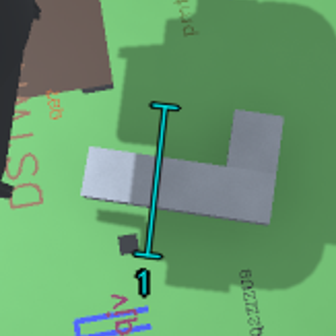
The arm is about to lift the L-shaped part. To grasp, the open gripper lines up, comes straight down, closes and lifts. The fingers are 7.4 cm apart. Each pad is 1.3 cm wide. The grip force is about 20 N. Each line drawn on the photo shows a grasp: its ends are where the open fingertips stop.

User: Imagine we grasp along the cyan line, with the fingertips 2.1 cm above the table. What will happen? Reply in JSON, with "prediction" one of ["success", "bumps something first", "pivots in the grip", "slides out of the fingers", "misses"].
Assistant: {"prediction": "misses"}
